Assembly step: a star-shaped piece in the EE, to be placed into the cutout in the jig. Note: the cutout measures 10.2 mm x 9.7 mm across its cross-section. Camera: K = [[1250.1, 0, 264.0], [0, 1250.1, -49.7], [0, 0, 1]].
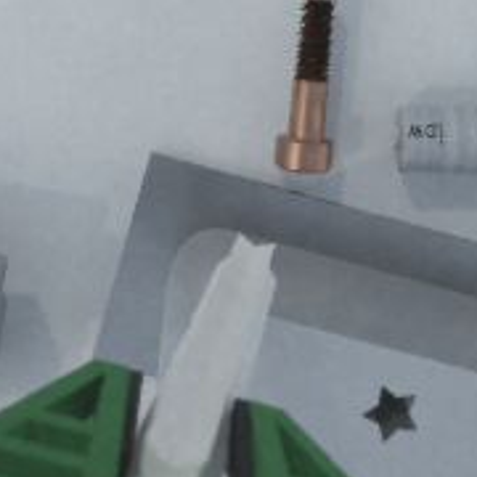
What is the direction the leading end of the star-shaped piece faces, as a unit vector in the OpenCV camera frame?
[0.08, 0.01, 1.00]

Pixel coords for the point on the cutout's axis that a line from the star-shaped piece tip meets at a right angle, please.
(404, 445)

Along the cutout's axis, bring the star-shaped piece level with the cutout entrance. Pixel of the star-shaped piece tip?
(247, 241)

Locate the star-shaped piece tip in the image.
(250, 262)

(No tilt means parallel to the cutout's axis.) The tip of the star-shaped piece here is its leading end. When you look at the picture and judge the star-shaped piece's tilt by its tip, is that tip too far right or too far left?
The tip is too far right.

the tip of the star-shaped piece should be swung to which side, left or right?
left

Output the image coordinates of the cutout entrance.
(392, 413)

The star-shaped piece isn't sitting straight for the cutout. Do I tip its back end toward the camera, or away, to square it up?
Away

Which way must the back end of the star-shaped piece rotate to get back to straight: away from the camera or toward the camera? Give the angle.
Away from the camera, 4°

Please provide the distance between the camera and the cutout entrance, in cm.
23.0 cm

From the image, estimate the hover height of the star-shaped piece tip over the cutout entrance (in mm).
13.1

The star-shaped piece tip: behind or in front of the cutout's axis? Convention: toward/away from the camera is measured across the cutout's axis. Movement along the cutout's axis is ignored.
in front

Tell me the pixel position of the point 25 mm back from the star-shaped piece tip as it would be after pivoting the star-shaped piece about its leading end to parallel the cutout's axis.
(256, 310)
